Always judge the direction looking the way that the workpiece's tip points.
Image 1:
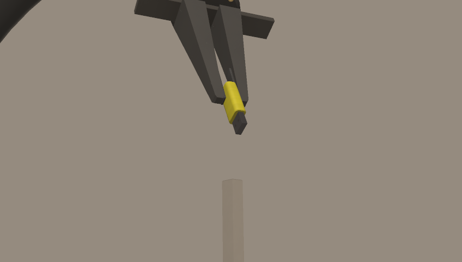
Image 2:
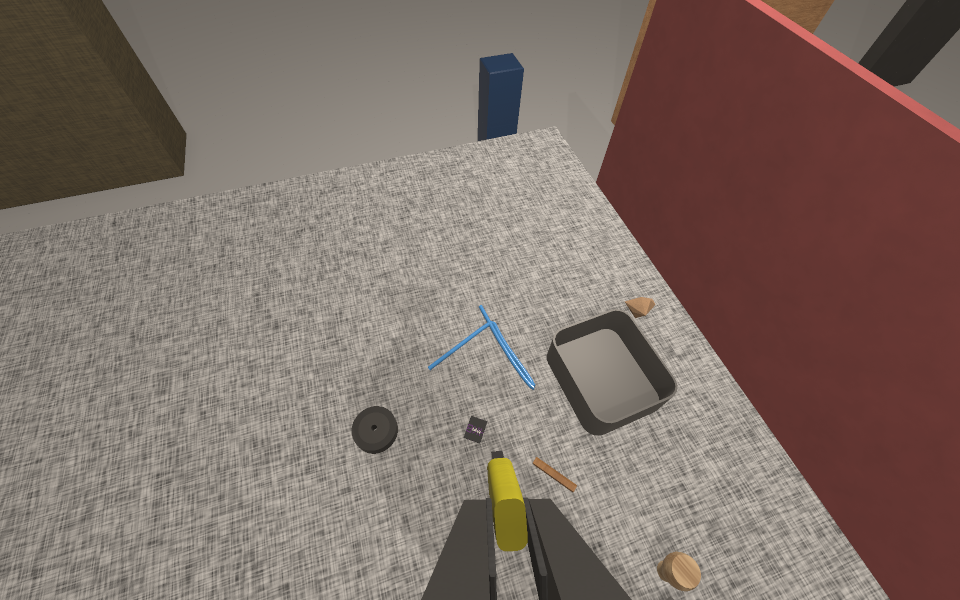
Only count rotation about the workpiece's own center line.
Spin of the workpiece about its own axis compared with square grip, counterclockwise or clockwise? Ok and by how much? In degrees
3.4° counterclockwise
